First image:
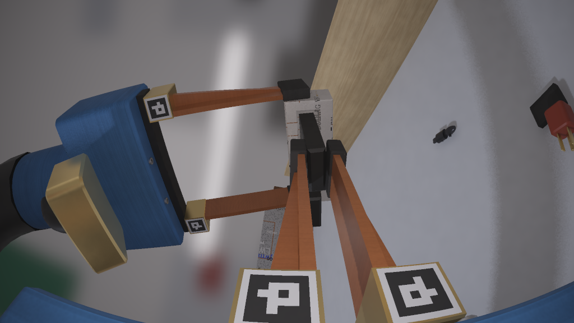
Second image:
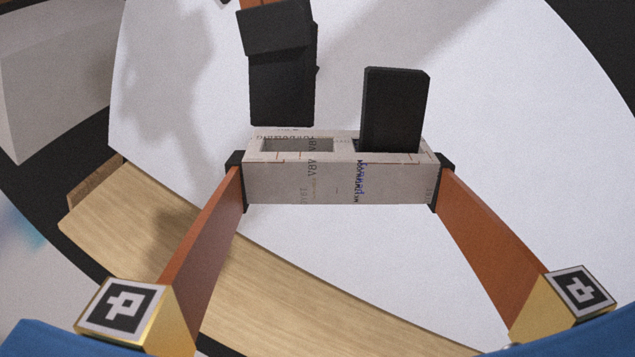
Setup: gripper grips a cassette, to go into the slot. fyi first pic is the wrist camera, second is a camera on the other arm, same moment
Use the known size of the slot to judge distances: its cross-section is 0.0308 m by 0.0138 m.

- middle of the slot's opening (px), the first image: (309, 133)
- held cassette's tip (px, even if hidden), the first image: (306, 131)
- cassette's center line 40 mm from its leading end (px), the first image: (316, 169)
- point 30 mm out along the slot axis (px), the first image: (313, 157)
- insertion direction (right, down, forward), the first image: [-0.01, -0.54, 0.84]
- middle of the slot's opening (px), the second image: (298, 143)
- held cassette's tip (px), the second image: (282, 124)
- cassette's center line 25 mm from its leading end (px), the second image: (283, 64)
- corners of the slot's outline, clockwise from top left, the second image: (265, 136), (333, 137), (335, 151), (260, 151)
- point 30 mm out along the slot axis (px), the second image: (297, 75)
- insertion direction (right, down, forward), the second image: [-0.01, 0.84, 0.54]
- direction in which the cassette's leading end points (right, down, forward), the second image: [-0.04, 0.86, 0.50]
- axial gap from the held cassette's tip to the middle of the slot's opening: 1.0 cm
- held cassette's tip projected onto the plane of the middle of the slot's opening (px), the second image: (283, 145)
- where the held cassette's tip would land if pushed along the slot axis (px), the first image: (305, 124)
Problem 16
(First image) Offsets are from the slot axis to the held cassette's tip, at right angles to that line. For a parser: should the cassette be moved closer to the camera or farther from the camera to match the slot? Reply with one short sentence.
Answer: It should be moved farther from the camera.
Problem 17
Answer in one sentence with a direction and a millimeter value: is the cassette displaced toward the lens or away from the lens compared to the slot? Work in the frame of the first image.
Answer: It is displaced 6 mm toward the lens.
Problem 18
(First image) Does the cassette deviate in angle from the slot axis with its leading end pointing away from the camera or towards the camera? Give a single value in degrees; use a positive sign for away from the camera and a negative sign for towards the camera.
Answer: -2
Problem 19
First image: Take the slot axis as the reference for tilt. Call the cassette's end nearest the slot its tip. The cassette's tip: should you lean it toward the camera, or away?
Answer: away
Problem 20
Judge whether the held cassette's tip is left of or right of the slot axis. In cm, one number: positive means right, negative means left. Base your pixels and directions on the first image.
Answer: -0.1
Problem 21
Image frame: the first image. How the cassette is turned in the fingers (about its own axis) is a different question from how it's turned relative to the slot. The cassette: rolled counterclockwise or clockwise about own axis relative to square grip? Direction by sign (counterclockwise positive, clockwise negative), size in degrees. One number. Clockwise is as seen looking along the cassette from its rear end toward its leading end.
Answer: 5
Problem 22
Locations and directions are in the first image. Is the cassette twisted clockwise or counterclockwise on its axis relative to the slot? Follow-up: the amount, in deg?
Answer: counterclockwise, 1°
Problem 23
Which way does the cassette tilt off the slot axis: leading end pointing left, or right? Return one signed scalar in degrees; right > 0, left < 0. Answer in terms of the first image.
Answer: -3
